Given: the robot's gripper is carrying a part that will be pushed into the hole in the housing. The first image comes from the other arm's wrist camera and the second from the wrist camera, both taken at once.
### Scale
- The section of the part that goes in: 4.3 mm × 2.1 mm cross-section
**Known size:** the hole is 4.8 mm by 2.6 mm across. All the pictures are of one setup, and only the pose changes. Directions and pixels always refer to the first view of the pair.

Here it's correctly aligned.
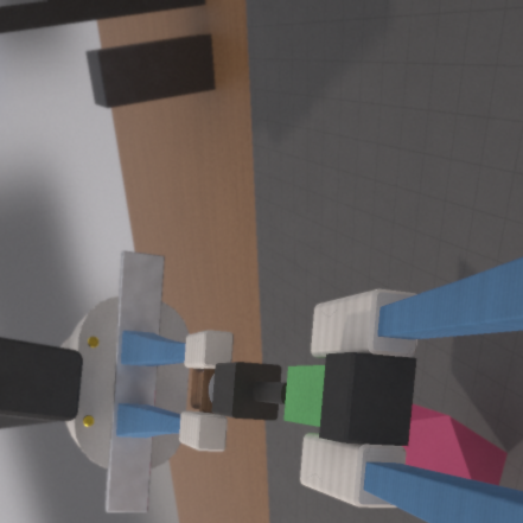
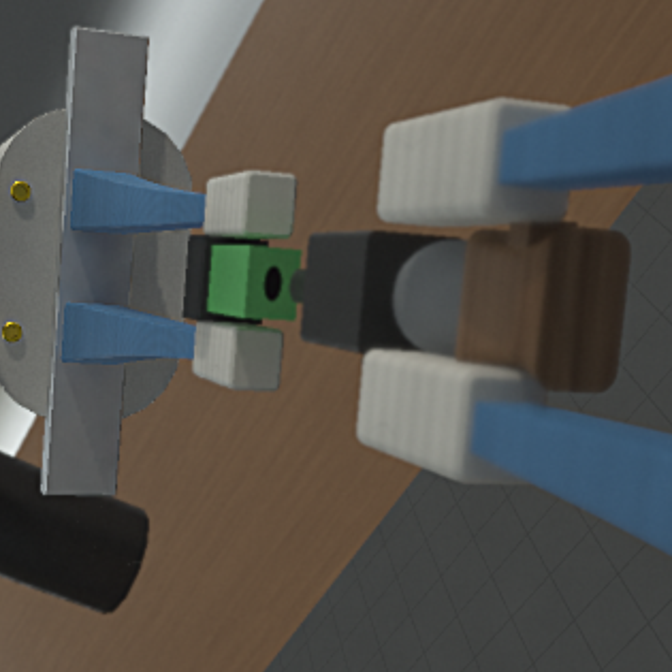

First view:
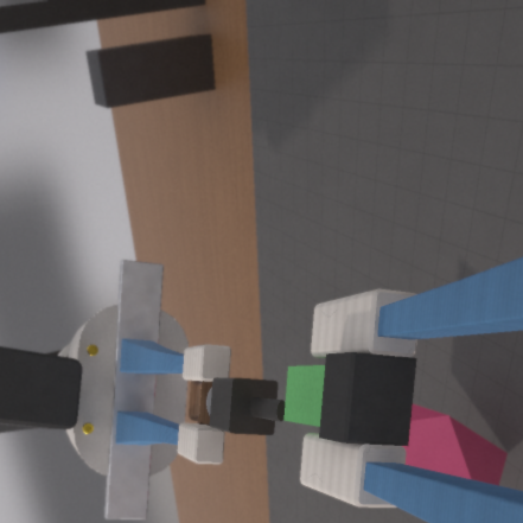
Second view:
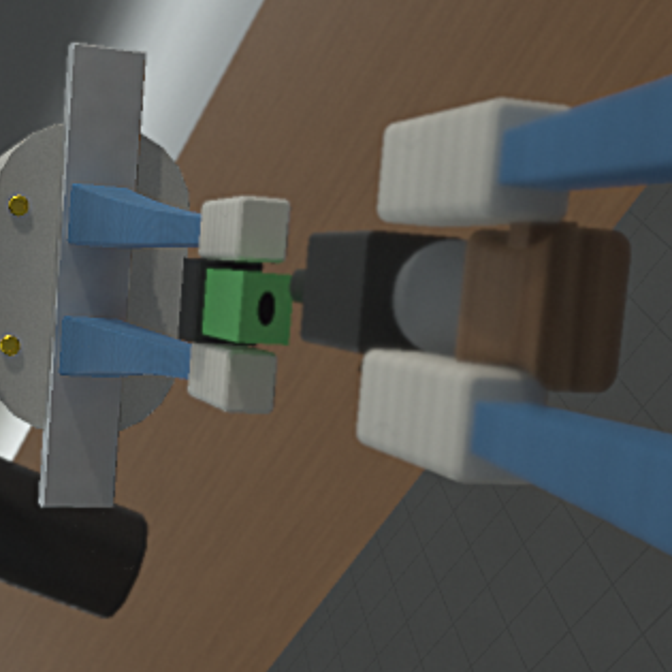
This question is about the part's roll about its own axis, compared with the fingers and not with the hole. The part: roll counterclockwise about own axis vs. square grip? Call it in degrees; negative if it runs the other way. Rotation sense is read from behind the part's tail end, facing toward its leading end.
0
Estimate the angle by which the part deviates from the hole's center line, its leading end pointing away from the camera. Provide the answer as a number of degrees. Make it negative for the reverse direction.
0
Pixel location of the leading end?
(281, 410)
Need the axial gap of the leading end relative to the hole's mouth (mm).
10

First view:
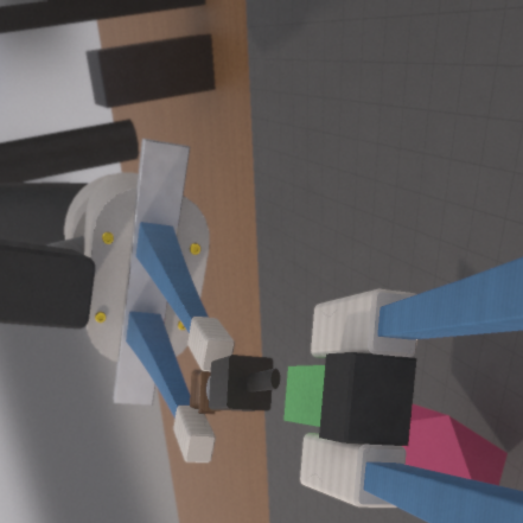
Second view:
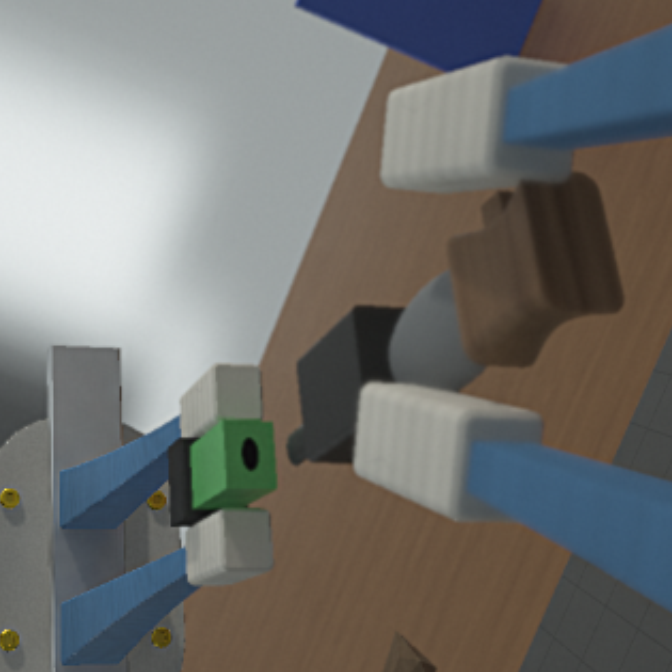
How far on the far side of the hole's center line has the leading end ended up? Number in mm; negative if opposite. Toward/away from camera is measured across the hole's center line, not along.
1
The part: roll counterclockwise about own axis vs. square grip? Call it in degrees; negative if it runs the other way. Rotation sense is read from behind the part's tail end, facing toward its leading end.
0
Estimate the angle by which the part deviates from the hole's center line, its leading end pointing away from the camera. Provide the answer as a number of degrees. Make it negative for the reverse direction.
-1
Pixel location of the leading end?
(275, 378)
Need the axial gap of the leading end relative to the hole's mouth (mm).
15

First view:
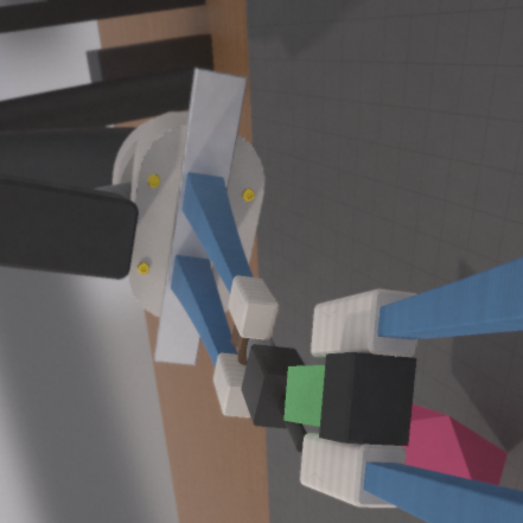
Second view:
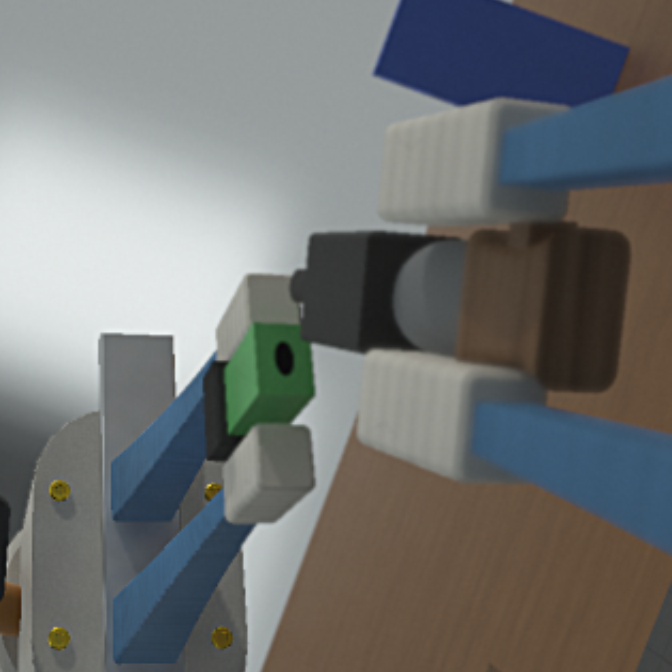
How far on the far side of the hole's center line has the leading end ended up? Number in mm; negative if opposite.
2
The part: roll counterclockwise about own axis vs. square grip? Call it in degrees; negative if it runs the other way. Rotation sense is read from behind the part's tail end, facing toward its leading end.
0
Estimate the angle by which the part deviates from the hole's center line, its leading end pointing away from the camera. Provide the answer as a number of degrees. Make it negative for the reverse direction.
-4
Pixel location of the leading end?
(302, 443)
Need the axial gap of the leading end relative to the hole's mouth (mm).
3
